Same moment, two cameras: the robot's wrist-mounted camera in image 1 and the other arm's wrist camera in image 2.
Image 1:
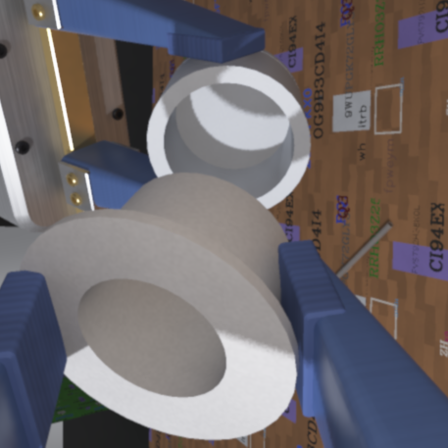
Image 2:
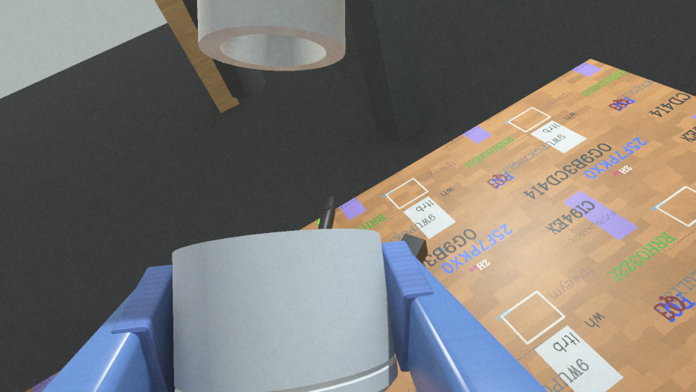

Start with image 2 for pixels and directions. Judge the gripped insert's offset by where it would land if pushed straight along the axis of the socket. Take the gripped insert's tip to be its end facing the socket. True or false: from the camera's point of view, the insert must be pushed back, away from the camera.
True
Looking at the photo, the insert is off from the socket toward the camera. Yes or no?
Yes
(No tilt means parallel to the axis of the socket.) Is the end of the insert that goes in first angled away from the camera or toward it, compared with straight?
away
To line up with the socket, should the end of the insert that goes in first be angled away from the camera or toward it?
toward
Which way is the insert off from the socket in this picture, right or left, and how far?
Right, 1.8 mm
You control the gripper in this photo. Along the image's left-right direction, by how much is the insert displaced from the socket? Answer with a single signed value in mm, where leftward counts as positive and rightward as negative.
-1.8 mm
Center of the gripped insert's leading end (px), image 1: (205, 251)
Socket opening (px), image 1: (229, 146)
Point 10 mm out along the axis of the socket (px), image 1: (226, 162)
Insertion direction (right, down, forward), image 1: [-0.01, -0.45, 0.89]
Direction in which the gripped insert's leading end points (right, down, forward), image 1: [0.28, -0.50, 0.82]
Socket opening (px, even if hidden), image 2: (281, 246)
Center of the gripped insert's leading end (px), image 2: (274, 52)
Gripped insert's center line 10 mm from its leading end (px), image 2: (273, 9)
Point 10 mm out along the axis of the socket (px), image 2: (277, 201)
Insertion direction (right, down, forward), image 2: [0.11, 0.97, -0.22]
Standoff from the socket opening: 0.0460 m
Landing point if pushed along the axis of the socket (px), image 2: (289, 244)
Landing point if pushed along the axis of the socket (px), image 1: (221, 153)
